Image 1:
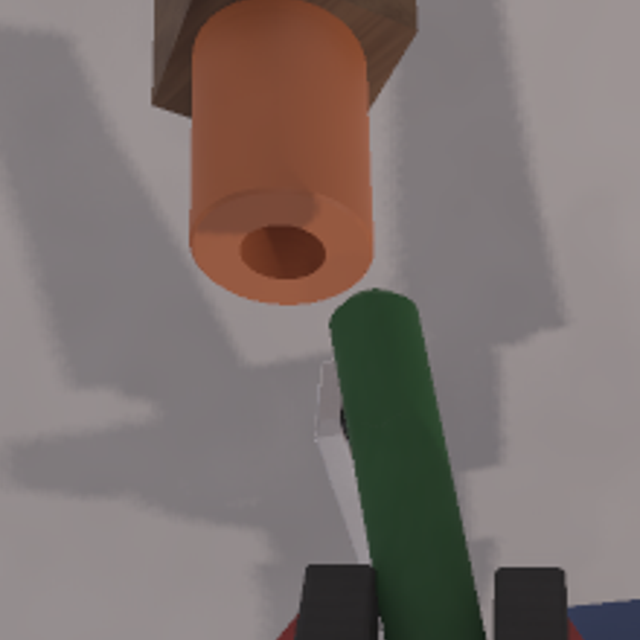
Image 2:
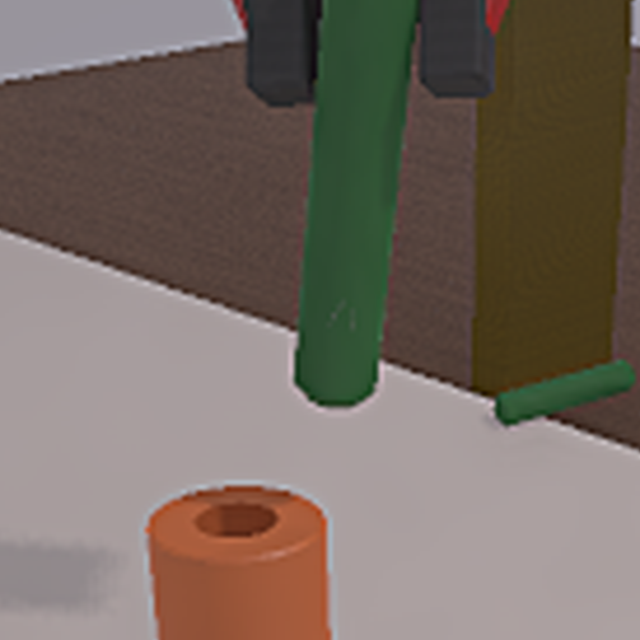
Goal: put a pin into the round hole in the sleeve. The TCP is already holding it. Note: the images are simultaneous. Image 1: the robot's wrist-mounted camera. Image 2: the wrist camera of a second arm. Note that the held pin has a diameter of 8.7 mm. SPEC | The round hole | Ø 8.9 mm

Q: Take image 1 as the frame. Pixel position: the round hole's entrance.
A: (283, 253)

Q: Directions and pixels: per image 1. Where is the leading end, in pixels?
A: (371, 306)

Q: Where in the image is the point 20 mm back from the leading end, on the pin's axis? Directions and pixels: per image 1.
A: (407, 493)

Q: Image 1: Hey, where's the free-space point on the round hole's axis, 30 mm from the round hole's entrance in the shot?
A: (286, 517)

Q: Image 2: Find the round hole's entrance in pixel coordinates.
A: (236, 520)

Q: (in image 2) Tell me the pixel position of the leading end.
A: (333, 398)

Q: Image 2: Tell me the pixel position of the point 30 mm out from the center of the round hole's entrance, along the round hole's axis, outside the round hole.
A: (214, 224)

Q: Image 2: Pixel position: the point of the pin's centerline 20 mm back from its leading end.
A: (352, 198)

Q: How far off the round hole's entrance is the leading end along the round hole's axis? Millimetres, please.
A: 11.5 mm

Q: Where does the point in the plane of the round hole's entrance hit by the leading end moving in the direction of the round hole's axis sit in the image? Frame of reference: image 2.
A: (337, 503)

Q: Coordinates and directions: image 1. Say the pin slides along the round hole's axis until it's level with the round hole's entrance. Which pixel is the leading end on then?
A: (367, 206)

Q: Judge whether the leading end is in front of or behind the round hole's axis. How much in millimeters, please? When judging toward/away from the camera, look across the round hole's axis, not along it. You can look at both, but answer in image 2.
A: behind, 3.4 mm

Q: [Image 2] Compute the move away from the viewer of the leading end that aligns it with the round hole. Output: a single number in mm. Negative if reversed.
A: -3.4

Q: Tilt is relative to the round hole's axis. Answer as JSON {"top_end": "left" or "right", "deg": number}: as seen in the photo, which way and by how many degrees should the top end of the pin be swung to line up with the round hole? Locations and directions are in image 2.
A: {"top_end": "left", "deg": 7}

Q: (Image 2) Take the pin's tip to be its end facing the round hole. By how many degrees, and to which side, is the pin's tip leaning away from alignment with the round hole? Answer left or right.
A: 7 degrees, left

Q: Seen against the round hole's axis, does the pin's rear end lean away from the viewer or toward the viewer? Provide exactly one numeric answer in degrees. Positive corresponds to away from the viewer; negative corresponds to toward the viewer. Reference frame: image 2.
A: -2

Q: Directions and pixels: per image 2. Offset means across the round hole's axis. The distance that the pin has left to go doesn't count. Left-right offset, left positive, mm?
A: -10.9 mm

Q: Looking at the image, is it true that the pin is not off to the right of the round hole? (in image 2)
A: No

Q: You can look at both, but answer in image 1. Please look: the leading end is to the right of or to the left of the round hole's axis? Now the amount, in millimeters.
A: right, 8.6 mm

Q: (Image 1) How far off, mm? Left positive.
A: -8.6 mm
